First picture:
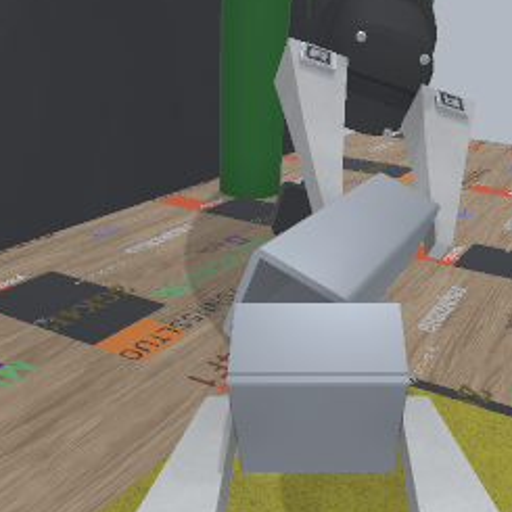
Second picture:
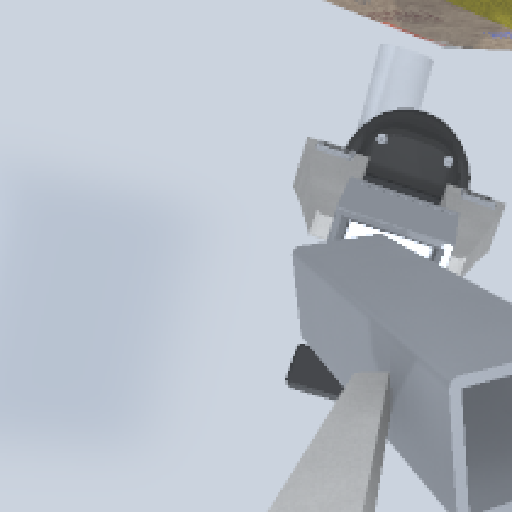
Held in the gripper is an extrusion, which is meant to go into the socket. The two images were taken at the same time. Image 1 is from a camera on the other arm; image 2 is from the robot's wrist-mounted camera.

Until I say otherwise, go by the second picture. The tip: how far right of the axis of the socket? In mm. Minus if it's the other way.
-10
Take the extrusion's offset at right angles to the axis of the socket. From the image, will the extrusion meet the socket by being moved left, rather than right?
No
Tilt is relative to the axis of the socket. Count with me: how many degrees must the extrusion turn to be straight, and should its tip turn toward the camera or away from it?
25 degrees, toward the camera.
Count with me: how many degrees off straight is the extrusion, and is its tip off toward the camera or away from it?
25 degrees, away from the camera.
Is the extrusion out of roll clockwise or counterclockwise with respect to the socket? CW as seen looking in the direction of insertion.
Counterclockwise
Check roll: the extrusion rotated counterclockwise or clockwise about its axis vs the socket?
Counterclockwise
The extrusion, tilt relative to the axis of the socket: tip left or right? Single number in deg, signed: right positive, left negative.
-22
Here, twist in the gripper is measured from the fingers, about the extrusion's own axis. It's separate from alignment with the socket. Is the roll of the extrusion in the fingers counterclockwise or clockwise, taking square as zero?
Counterclockwise
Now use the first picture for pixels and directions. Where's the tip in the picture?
(282, 317)
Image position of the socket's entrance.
(317, 352)
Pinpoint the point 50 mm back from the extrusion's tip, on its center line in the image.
(344, 263)
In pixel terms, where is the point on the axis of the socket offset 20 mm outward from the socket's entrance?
(317, 296)
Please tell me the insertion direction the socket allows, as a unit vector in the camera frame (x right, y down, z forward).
[0.00, 0.72, -0.69]
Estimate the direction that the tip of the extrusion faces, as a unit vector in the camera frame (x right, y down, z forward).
[-0.37, 0.33, -0.87]
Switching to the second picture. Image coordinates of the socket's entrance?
(379, 276)
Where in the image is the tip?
(344, 286)
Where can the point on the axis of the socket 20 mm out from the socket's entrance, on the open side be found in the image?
(369, 310)
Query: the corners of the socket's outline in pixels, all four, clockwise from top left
(346, 223), (437, 252), (410, 325), (323, 298)
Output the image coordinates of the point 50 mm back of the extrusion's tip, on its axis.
(402, 334)
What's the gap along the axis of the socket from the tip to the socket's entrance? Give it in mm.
12 mm
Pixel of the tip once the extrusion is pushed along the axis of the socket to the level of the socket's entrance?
(351, 266)
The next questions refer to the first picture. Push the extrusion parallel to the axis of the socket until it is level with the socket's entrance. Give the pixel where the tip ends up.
(280, 352)
